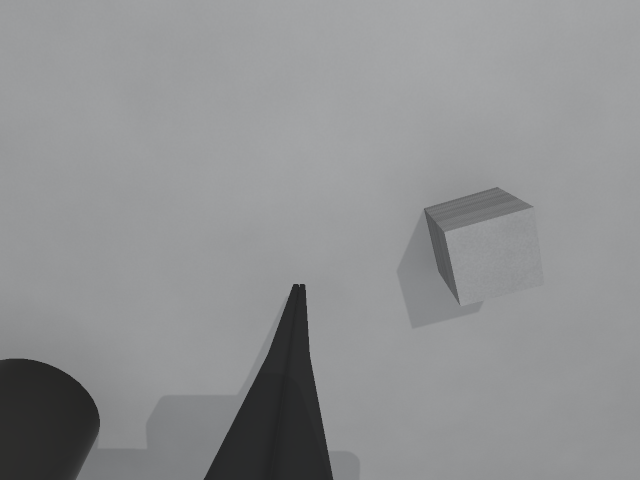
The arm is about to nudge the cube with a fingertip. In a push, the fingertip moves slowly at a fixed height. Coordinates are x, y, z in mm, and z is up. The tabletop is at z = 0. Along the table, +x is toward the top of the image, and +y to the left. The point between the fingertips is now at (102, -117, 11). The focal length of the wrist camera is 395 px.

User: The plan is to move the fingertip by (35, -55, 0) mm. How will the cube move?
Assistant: It slides, and turns clockwise by about 20° (seen from above).

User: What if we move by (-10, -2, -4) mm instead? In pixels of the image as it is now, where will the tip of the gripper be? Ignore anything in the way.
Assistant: (304, 319)
